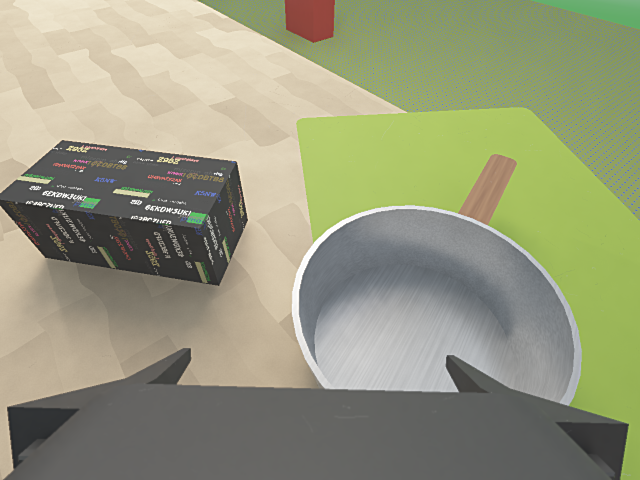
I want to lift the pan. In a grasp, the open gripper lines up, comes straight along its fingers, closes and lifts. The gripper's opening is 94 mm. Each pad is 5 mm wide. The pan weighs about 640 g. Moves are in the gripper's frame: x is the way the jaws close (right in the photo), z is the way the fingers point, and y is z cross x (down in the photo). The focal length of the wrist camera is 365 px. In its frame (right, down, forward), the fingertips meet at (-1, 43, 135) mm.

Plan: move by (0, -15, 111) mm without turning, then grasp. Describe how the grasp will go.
It swings in the fingers, since they grip too far from its center of mass.
